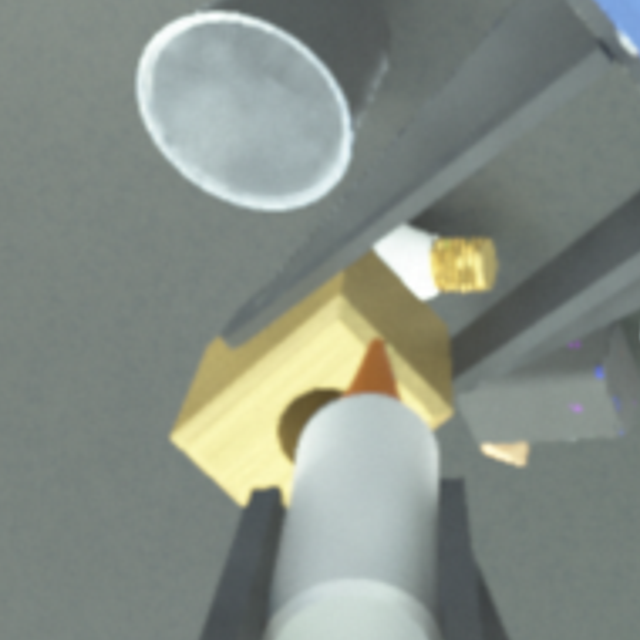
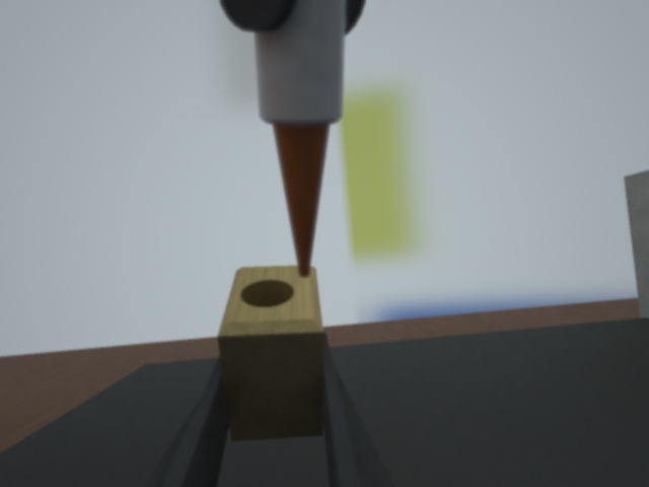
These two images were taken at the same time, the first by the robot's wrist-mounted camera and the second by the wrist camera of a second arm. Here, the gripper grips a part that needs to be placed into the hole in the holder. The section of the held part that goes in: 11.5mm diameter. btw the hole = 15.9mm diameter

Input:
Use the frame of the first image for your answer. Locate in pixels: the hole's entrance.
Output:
[326, 432]
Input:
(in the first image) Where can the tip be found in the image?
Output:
[377, 344]
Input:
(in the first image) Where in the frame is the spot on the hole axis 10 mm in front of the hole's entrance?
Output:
[322, 461]
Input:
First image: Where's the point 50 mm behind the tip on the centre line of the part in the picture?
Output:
[362, 523]
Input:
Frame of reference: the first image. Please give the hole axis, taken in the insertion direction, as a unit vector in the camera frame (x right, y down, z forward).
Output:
[-0.09, -0.27, 0.96]
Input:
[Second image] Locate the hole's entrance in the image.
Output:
[267, 292]
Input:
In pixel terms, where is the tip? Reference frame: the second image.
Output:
[304, 275]
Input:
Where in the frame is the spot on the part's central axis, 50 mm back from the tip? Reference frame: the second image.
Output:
[299, 28]
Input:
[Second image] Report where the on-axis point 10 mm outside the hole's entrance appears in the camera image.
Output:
[265, 262]
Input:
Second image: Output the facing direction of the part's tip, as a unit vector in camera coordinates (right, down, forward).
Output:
[0.00, 0.92, 0.40]
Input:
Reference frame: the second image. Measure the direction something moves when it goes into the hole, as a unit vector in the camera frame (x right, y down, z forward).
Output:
[0.00, 0.92, 0.40]
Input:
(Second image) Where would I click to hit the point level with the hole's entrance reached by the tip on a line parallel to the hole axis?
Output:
[305, 334]
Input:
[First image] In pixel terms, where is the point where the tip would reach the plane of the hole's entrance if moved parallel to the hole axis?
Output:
[380, 304]
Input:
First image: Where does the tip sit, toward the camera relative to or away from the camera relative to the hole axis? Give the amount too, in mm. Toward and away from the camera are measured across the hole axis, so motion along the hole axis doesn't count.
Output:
Toward, 22.8 mm
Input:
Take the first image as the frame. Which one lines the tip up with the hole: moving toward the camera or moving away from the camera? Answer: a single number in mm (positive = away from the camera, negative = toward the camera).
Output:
22.8
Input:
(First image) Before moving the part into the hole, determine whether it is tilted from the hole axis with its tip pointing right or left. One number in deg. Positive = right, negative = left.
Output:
0
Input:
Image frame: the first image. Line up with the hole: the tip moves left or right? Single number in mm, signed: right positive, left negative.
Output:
-6.0
